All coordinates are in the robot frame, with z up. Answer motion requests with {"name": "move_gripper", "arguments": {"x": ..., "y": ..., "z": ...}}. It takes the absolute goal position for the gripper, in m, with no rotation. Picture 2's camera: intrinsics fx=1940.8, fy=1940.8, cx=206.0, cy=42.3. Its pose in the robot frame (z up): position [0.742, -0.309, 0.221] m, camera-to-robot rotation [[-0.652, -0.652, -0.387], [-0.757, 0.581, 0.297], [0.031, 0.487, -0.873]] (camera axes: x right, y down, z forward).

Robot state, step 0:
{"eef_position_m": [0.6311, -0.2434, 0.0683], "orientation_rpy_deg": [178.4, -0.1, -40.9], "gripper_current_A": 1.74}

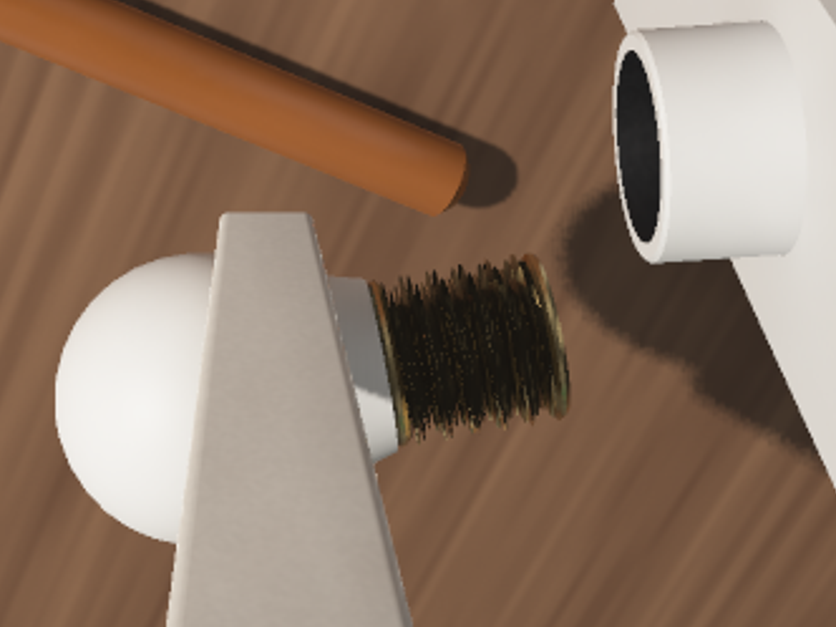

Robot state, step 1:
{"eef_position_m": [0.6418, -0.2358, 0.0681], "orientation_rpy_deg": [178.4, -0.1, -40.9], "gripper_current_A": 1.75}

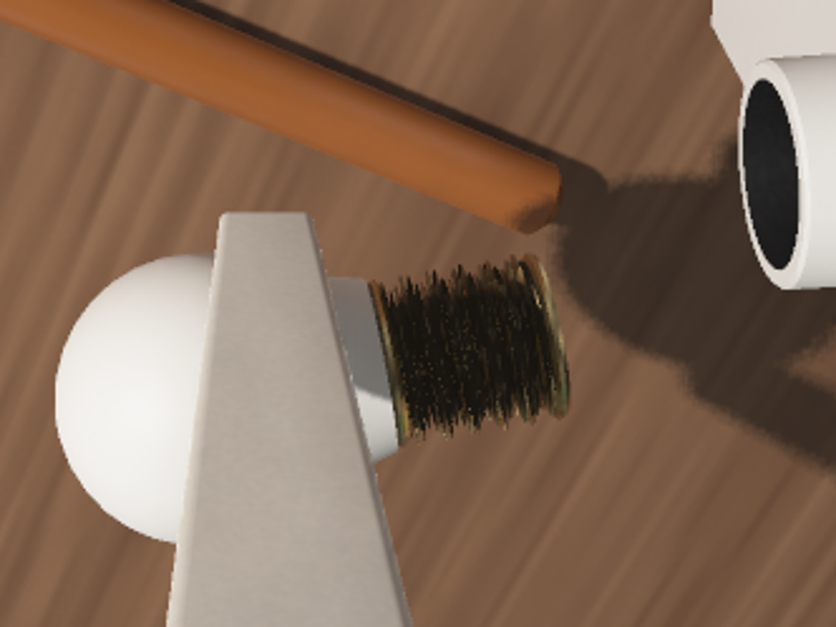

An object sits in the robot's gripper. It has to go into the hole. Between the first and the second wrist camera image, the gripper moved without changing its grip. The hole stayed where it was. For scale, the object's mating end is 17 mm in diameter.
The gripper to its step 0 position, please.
{"name": "move_gripper", "arguments": {"x": 0.6311, "y": -0.2434, "z": 0.0683}}
